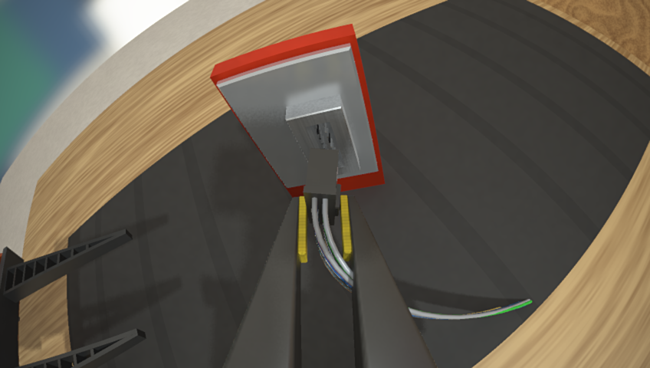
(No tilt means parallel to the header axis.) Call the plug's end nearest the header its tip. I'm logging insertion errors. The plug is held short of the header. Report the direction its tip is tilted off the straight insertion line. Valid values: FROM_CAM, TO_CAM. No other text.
TO_CAM
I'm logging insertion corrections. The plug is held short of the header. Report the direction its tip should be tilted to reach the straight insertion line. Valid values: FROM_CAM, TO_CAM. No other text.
FROM_CAM
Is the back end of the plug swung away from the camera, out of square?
Yes
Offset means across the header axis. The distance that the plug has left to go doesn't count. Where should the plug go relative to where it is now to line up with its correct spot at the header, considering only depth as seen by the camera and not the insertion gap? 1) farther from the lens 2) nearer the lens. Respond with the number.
1
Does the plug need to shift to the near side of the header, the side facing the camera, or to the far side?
far
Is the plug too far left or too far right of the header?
left
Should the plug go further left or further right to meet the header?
right
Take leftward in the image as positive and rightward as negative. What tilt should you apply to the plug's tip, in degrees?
8°
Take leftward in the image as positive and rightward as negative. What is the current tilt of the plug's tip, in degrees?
-8°
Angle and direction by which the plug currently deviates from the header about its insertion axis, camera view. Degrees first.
14° clockwise
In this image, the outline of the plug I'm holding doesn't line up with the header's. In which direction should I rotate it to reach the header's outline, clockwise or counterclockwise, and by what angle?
Counterclockwise, 14°.
